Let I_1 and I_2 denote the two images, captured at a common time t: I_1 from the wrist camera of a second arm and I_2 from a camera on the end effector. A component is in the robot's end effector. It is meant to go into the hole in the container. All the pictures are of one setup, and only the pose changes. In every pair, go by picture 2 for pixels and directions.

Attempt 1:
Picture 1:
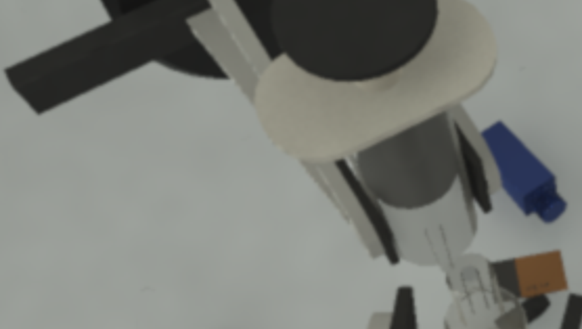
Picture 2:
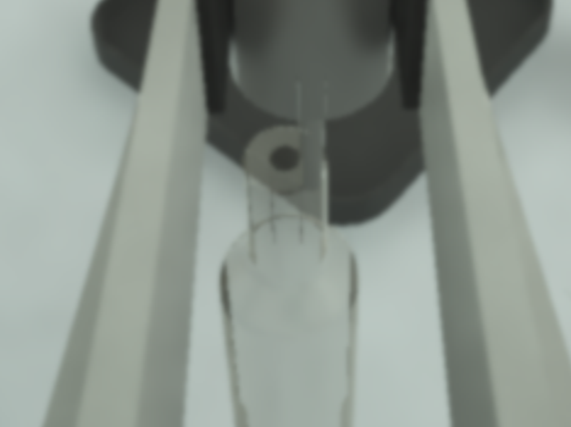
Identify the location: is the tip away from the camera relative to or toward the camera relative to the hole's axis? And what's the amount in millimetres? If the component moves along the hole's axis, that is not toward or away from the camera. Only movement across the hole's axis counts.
Toward, 4.2 mm
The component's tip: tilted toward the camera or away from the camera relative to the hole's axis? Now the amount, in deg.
Toward, 3°

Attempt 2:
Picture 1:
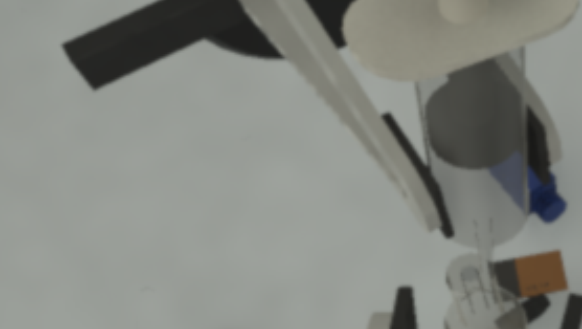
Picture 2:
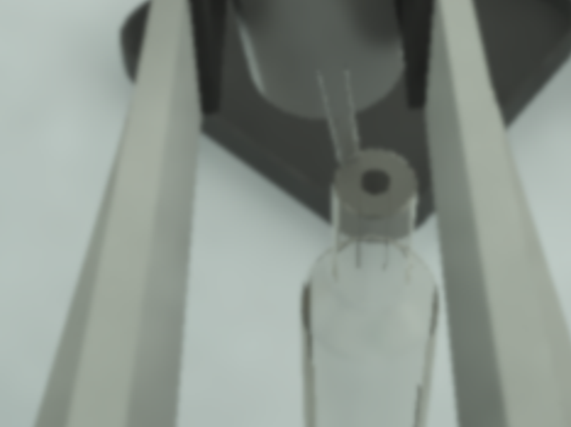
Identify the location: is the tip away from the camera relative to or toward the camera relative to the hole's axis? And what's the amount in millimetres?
Away, 2.5 mm
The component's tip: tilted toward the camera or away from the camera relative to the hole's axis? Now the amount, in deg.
Away, 5°

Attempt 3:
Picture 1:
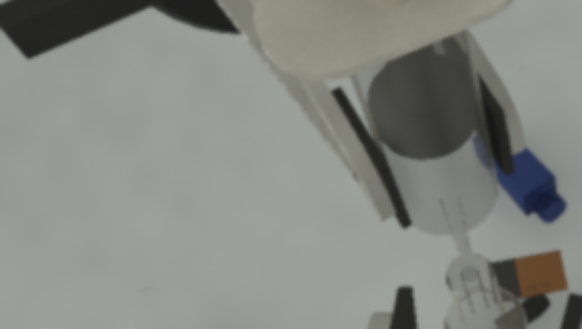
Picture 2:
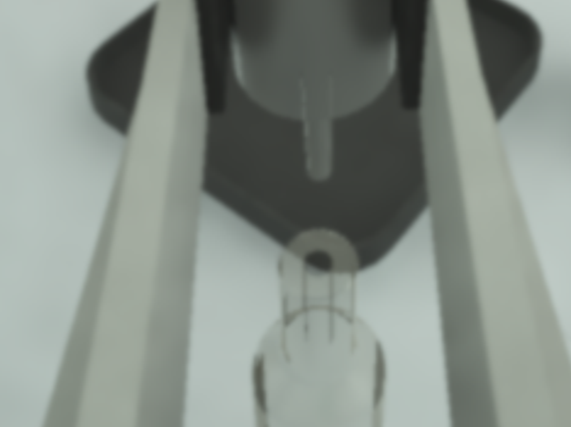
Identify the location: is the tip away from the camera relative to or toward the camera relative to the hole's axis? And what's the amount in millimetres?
Away, 2.8 mm
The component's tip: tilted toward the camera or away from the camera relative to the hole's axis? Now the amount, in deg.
Away, 1°

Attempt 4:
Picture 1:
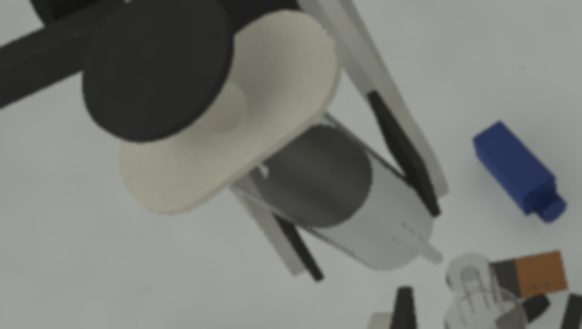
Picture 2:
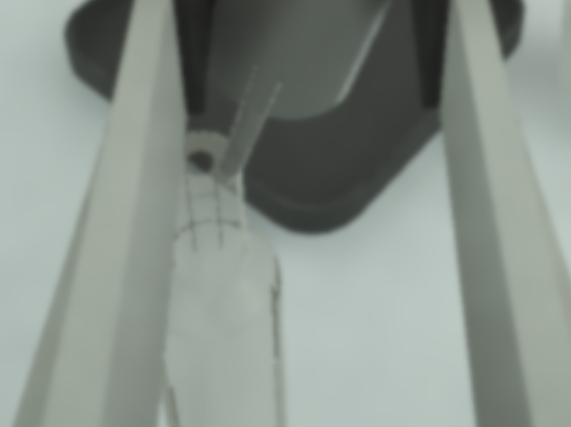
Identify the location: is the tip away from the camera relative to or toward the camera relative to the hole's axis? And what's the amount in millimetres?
Toward, 5.3 mm

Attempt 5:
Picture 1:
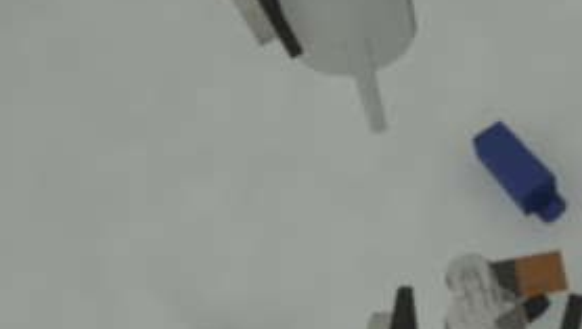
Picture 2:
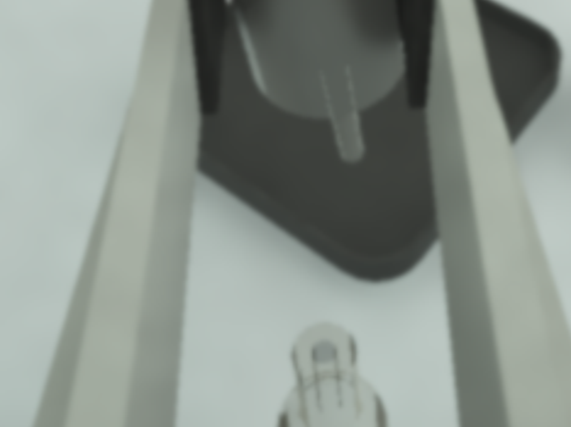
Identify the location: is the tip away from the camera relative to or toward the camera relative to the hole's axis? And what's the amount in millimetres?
Toward, 2.9 mm
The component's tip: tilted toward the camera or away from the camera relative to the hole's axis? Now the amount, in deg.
Away, 3°

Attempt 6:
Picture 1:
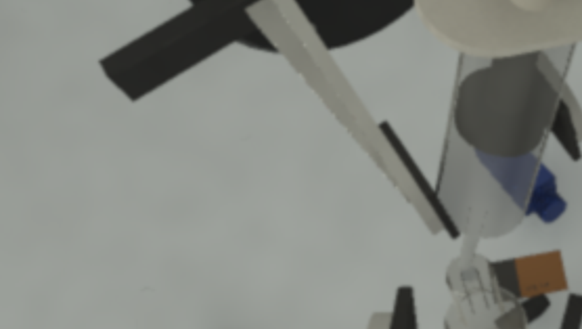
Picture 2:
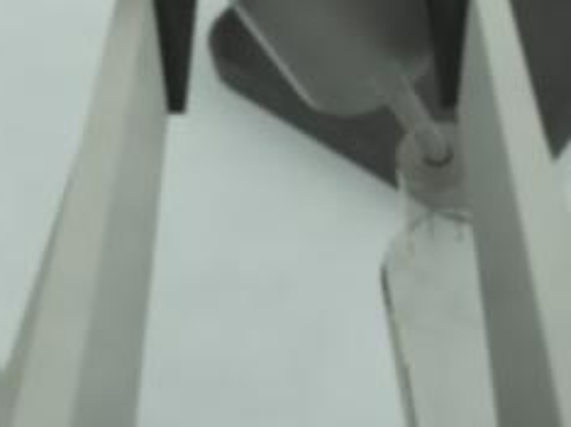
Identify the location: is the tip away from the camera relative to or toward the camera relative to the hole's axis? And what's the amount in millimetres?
Toward, 1.4 mm
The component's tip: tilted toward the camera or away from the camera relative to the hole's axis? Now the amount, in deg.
0°
